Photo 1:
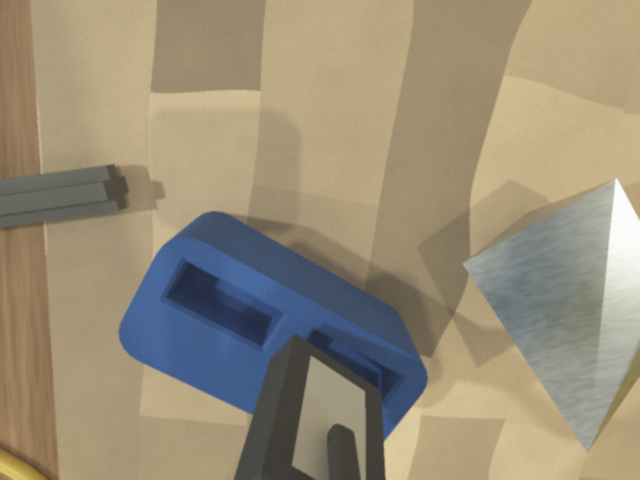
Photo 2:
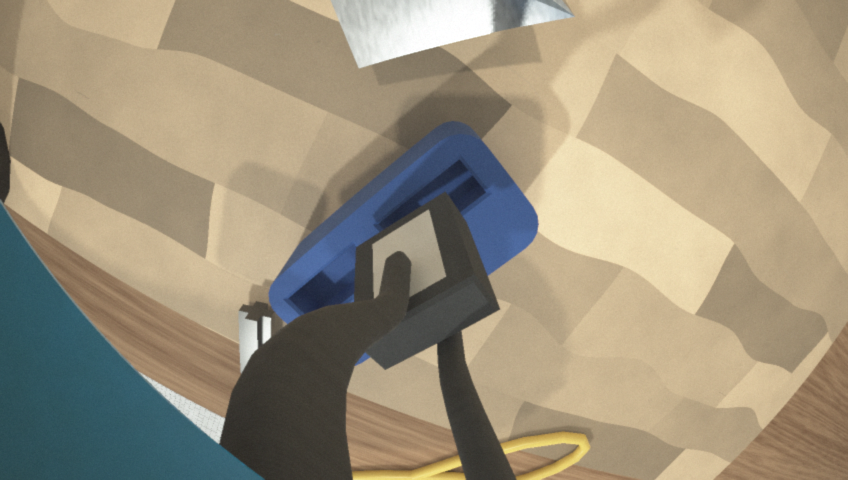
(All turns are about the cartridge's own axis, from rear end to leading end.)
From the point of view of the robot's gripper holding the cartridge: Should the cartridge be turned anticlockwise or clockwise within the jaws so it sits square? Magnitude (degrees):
4° anticlockwise

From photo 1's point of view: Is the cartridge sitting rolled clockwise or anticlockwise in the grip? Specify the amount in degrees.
4° clockwise
